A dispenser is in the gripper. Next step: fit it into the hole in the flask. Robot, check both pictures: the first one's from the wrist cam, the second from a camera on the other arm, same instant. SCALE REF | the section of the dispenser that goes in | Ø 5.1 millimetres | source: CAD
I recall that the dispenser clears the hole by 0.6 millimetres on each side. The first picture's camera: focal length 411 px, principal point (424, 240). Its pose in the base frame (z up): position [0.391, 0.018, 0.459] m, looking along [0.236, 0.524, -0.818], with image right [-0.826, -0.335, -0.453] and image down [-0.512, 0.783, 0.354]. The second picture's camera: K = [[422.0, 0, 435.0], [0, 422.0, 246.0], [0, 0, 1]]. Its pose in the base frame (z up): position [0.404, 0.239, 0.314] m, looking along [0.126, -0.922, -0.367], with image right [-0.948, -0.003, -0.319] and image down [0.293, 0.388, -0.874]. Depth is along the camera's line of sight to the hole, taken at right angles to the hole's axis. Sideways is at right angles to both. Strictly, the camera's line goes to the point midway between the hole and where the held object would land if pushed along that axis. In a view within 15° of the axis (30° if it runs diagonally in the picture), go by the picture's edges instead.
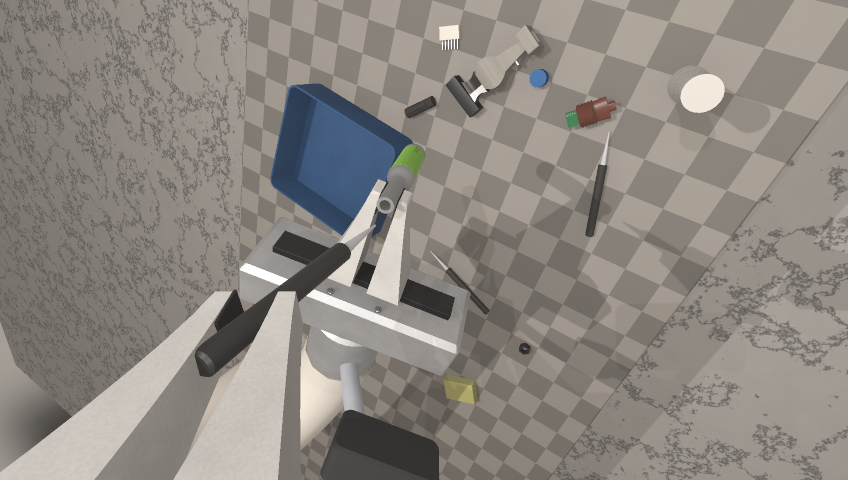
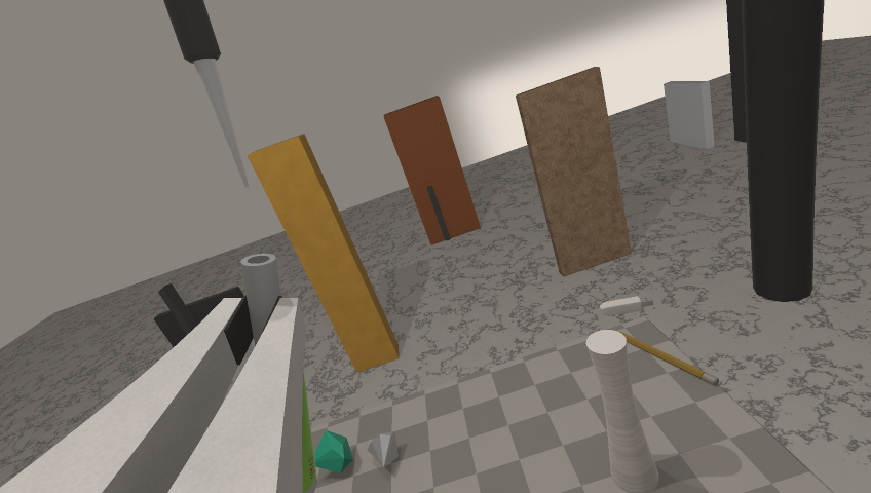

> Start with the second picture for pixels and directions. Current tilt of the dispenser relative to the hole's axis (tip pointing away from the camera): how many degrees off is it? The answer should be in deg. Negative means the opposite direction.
-7

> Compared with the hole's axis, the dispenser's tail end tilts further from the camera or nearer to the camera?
Further

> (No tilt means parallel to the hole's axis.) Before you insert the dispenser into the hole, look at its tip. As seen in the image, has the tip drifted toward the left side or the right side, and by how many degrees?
The right side, 9 degrees

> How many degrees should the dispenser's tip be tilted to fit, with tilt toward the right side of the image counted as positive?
-9°

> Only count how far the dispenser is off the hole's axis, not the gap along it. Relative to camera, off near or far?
Near

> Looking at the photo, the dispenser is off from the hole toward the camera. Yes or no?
Yes

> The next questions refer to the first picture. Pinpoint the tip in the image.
(375, 225)

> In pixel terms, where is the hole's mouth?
(385, 205)

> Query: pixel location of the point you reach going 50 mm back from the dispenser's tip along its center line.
(320, 269)

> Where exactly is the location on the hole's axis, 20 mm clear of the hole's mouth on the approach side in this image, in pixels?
(375, 221)

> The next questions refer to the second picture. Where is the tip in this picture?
(247, 187)

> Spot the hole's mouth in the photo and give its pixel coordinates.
(258, 259)

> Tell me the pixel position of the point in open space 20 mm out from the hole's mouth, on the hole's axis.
(248, 192)

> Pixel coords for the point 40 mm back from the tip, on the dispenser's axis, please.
(192, 26)

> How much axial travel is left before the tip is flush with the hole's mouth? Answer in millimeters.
21.8 mm

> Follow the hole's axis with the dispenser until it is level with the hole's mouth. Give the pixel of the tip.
(258, 260)

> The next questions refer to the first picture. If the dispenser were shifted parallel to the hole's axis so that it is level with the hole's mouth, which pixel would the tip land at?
(385, 207)

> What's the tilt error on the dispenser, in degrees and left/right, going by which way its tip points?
11° right

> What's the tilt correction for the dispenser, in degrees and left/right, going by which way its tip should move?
11° left

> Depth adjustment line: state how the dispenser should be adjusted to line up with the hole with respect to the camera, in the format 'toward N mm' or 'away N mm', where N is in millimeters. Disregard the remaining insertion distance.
toward 1.0 mm

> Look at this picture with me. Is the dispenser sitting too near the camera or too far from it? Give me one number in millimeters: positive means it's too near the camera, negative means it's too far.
-1.0 mm
